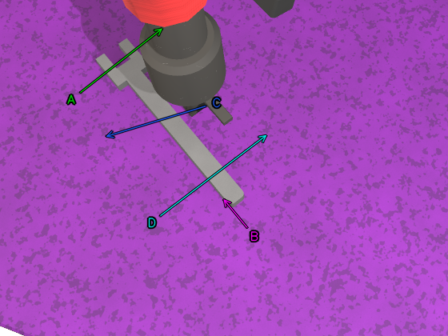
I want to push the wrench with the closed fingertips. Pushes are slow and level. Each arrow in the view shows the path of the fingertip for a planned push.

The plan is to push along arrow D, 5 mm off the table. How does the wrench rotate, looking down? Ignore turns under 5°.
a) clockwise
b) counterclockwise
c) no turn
b
